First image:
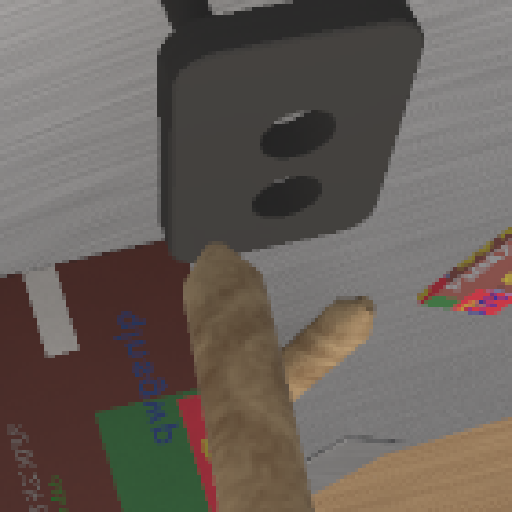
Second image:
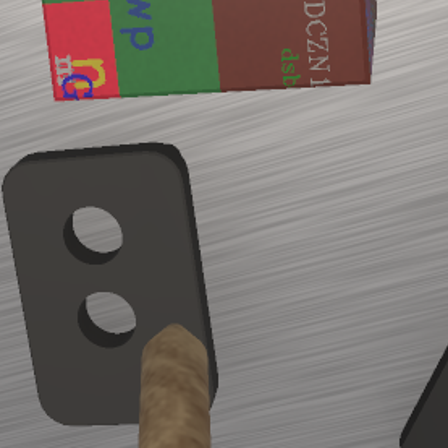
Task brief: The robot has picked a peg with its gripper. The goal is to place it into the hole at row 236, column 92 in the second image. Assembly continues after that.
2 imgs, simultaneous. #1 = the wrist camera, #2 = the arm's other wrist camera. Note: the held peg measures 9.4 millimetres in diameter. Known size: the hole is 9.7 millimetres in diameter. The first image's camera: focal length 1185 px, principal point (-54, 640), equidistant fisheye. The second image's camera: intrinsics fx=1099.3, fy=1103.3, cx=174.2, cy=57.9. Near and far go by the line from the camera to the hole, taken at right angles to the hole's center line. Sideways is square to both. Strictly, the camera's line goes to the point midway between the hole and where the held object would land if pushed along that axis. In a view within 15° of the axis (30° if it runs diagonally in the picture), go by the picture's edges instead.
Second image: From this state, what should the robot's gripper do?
Swing the peg's back end 15° left and 6° toward the camera, pivoting on its tip. Shift the peg 18.1 mm left and 1.1 mm toward the camera. Then push it straight in.
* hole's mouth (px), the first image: (287, 197)
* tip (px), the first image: (215, 252)
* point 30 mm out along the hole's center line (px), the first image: (366, 405)
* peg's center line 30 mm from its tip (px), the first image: (258, 470)
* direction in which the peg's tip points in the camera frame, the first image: [-0.02, -0.91, 0.42]
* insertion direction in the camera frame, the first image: [-0.22, -0.95, 0.22]
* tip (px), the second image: (174, 332)
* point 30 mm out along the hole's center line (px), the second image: (32, 318)
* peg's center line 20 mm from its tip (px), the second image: (174, 430)
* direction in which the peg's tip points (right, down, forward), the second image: [0.00, -0.42, 0.91]
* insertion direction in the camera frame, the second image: [0.19, -0.21, 0.96]
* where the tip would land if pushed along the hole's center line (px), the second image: (188, 299)
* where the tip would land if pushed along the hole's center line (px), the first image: (185, 171)

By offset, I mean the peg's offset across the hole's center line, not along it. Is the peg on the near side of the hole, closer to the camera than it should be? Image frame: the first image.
Yes

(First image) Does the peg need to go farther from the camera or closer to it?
Farther from the camera, by 14.7 mm.
